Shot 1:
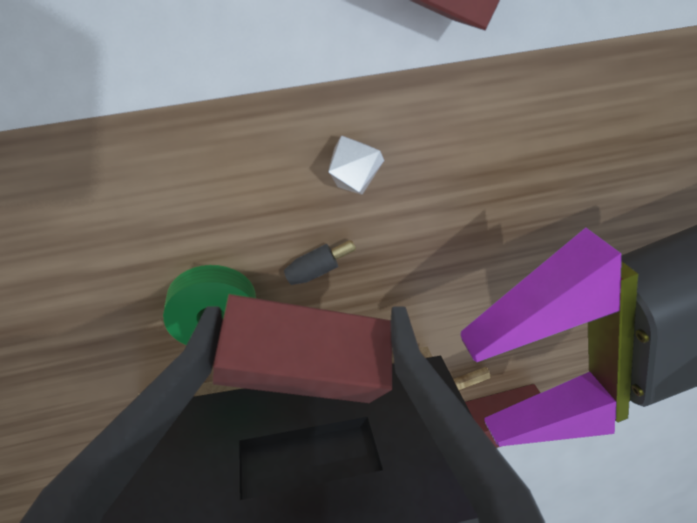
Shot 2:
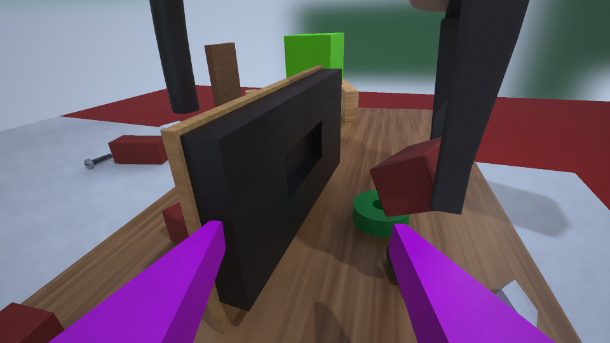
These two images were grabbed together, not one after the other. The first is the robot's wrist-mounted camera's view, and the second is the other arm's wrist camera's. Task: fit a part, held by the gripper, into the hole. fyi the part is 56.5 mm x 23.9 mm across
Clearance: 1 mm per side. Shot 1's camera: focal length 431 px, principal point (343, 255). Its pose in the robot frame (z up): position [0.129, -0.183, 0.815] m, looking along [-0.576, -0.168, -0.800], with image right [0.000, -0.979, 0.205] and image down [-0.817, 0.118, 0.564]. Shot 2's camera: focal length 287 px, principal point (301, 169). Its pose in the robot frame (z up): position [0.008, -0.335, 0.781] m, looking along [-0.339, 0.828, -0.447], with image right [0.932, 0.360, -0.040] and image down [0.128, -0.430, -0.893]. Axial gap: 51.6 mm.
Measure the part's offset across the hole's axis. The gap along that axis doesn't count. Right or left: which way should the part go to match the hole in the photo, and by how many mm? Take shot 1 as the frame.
Right, 1.4 mm
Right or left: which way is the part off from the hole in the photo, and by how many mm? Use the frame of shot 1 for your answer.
Left, 1.4 mm
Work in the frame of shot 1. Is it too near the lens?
No
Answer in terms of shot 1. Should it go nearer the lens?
Yes
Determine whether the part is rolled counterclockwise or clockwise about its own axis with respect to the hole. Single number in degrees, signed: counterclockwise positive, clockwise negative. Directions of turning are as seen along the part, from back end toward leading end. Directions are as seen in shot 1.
-12
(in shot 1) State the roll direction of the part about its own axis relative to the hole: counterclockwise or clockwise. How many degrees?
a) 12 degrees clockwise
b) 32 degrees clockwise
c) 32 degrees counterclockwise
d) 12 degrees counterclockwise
a
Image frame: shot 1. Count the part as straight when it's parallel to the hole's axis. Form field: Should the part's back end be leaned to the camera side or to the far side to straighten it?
The back end should be leaned 27° to the far side.
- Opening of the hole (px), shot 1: (309, 454)
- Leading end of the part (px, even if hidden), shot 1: (297, 361)
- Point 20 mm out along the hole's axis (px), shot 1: (306, 427)
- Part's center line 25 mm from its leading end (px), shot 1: (310, 341)
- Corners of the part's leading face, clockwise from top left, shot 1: (228, 322), (367, 343), (366, 400), (216, 382)
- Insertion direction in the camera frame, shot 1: [0.00, 0.82, 0.58]
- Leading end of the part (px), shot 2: (397, 177)
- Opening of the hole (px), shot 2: (307, 155)
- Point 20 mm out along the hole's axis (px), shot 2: (340, 159)
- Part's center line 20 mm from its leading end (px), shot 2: (435, 168)
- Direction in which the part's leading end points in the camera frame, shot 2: [-0.73, 0.23, 0.64]
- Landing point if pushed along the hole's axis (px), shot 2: (308, 165)
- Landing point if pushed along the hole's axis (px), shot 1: (304, 440)
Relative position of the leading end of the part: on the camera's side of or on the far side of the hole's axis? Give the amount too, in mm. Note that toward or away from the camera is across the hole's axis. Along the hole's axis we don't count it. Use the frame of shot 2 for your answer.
Far side, 4.0 mm
